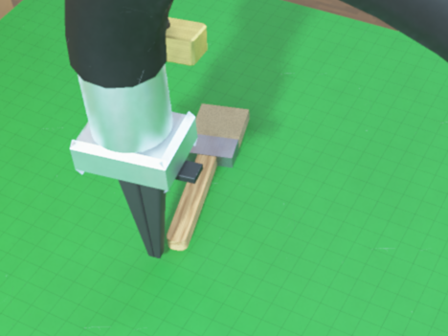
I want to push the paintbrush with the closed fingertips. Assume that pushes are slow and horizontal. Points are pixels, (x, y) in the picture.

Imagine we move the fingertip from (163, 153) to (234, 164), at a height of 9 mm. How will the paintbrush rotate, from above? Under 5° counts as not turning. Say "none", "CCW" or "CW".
CCW
